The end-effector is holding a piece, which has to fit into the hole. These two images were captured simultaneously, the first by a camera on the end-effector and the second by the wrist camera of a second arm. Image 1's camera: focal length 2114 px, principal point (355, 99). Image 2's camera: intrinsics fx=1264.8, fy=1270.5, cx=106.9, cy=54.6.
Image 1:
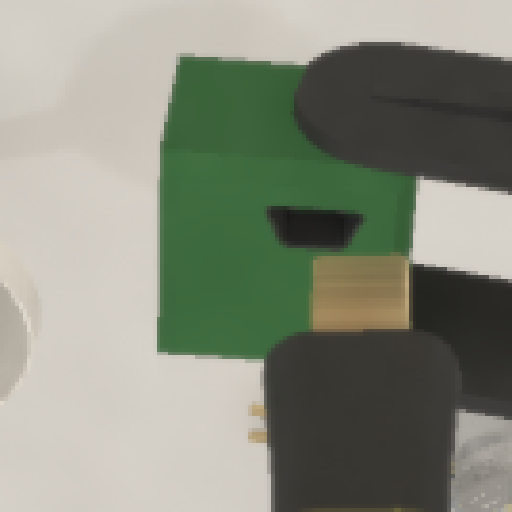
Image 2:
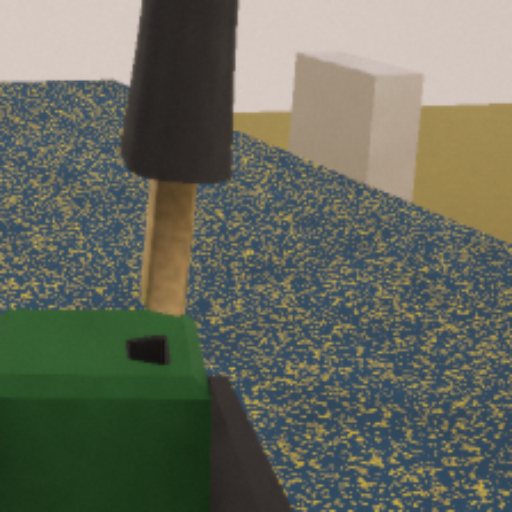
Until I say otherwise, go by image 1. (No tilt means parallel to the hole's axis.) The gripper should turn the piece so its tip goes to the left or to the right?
So the tip goes to the right.
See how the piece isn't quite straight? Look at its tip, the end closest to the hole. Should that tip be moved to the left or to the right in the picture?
Right
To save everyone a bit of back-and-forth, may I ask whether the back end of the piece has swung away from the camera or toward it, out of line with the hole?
Toward
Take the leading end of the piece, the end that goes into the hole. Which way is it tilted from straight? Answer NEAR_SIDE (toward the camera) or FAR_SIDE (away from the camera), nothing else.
FAR_SIDE
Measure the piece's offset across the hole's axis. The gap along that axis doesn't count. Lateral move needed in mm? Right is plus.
-5.2 mm
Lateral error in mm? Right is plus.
5.2 mm
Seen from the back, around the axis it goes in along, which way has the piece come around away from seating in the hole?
Counterclockwise
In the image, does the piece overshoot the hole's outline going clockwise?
No.
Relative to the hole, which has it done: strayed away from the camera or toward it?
toward
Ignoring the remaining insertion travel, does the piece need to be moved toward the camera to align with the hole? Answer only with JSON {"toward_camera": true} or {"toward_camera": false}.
{"toward_camera": false}
